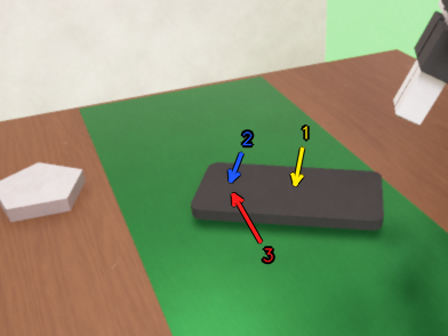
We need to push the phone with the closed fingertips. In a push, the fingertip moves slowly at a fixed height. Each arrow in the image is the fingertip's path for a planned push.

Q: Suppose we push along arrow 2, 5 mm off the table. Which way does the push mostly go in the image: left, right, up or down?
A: down

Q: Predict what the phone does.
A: It slides, and turns counterclockwise by about 20° (seen from above).
